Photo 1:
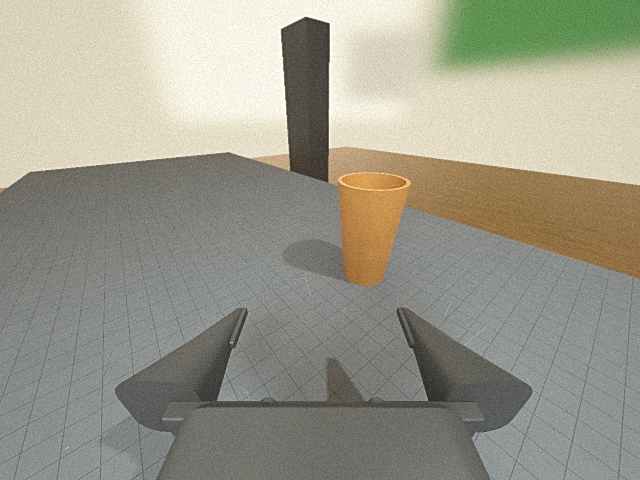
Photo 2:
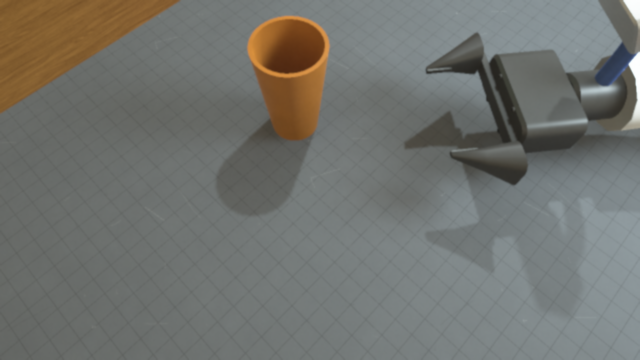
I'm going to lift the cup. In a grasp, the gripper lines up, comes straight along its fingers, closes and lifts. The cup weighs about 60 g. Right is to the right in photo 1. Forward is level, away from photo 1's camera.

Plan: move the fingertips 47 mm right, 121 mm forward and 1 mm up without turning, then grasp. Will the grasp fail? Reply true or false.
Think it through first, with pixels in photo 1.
Open fingertips: (327, 219) and (408, 218)
Their height above the table: 67 mm
Way in: clear.
The fingers overlap it by 30 mm from their tips.
Width at the pads: 57 mm
Once gripped, the pads press on it about 5° from head-on.
Weight: about 60 g
Center of mass: (367, 232)
The pads can hold that.
Answer: false
